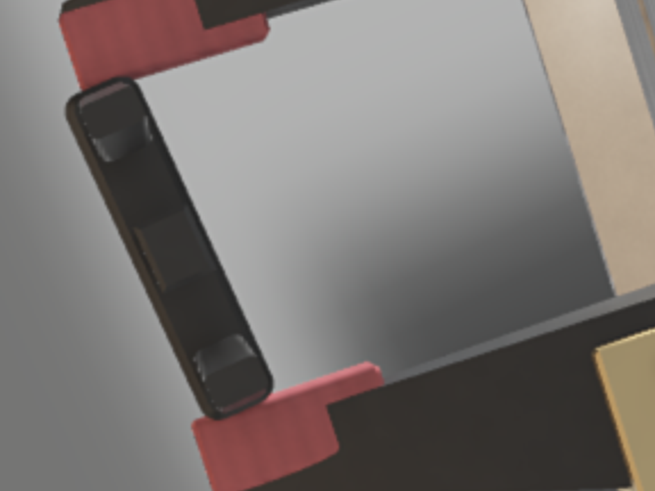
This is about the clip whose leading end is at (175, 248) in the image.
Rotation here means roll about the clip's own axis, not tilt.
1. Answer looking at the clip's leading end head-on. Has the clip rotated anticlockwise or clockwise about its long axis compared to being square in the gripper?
Anticlockwise
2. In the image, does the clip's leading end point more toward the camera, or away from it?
Toward
